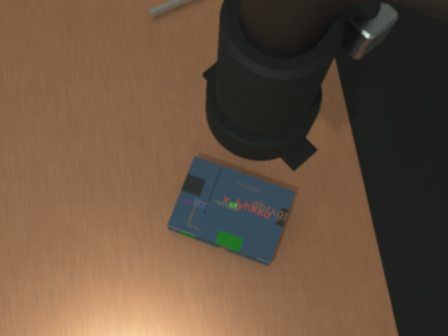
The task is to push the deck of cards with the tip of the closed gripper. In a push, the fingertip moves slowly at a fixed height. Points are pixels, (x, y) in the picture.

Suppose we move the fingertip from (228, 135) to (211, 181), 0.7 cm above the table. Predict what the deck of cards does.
It slides, and turns counterclockwise by about 15° (seen from above).
